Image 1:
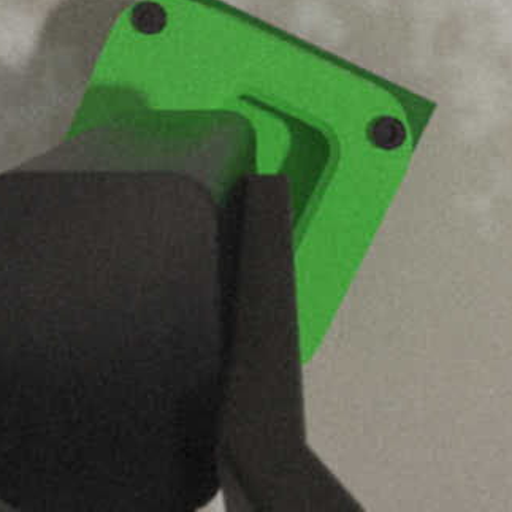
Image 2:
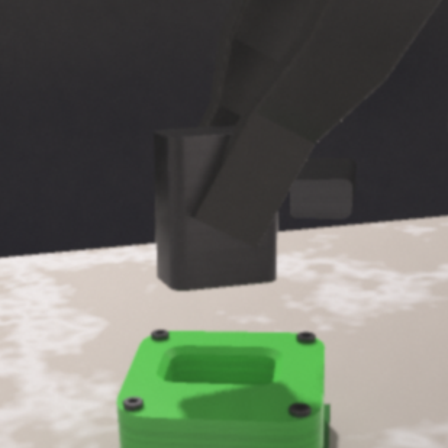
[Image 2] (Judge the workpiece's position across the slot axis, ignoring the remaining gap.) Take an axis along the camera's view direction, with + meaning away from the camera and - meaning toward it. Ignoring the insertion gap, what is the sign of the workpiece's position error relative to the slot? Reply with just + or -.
-
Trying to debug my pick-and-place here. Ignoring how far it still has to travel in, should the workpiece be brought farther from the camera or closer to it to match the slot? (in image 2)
Farther
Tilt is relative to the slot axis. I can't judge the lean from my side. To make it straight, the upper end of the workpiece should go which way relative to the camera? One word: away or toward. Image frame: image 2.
toward
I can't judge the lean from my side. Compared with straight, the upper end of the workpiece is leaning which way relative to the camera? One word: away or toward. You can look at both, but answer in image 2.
away
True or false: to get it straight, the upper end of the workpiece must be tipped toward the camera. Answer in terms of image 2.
True
